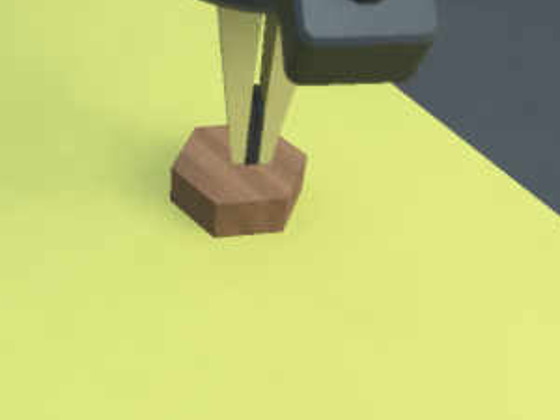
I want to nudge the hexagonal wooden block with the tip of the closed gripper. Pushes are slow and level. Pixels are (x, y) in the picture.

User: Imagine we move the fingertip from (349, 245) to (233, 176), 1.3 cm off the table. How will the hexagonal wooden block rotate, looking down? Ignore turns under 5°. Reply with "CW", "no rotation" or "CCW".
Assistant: CW
